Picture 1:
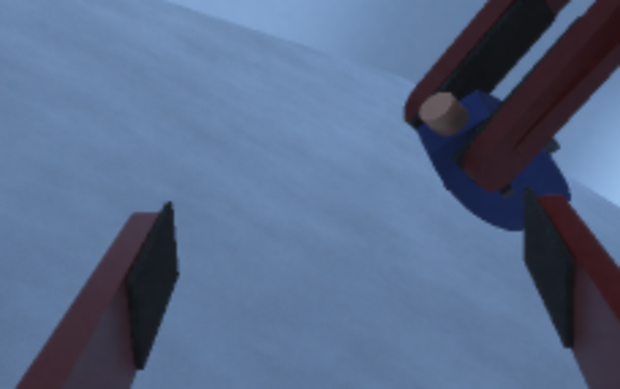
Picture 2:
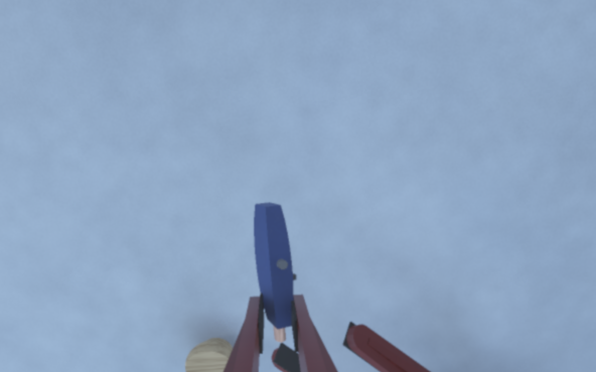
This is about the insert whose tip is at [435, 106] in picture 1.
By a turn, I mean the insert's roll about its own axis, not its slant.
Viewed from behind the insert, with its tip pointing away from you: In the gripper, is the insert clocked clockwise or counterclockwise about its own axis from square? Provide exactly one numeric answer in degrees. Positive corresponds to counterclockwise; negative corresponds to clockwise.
19

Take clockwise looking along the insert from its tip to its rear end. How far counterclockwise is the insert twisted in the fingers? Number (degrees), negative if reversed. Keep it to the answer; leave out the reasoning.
-19

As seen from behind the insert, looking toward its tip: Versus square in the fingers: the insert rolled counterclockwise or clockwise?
Counterclockwise
